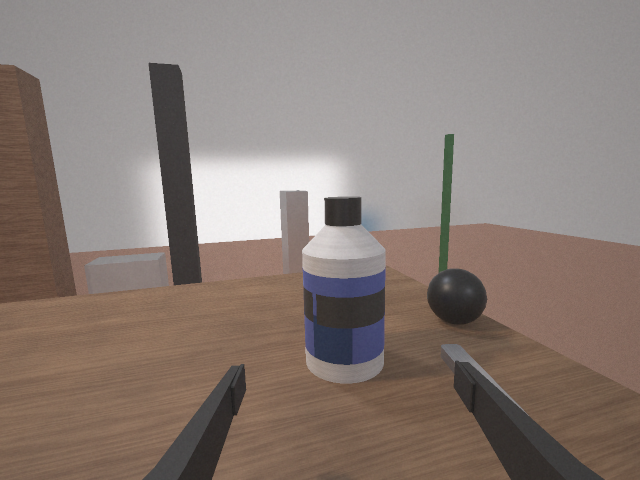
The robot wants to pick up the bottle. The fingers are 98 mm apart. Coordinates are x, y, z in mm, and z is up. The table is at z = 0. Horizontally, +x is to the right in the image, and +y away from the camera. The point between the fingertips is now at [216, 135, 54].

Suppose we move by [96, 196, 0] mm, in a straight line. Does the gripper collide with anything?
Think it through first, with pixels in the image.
Path of the gripper's tip: [349, 375] to [420, 263]
Height above the table: 54 mm to 54 mm
After 85 mm, a finger hits the bottle at [322, 318].
Answer: Yes.

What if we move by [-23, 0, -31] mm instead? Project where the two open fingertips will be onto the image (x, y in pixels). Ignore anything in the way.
[204, 434] and [404, 432]

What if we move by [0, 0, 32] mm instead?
[240, 313] and [457, 309]
